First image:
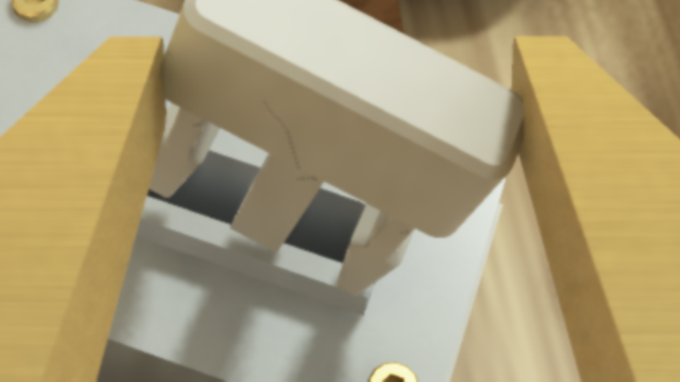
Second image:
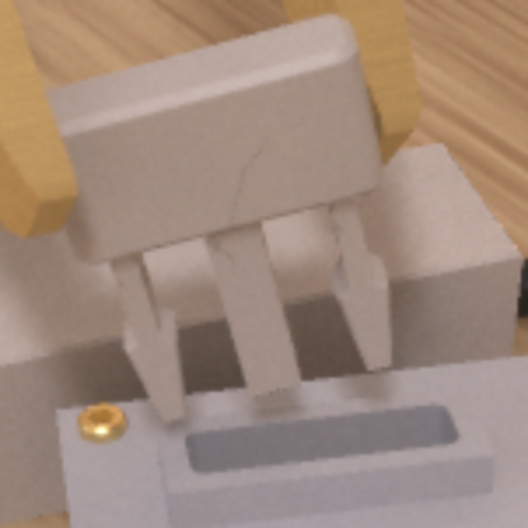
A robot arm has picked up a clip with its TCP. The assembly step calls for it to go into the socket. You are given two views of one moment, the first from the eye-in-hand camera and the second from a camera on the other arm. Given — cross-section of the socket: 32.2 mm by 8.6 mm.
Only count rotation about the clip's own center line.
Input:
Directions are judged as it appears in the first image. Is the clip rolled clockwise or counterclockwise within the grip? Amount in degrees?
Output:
23° clockwise
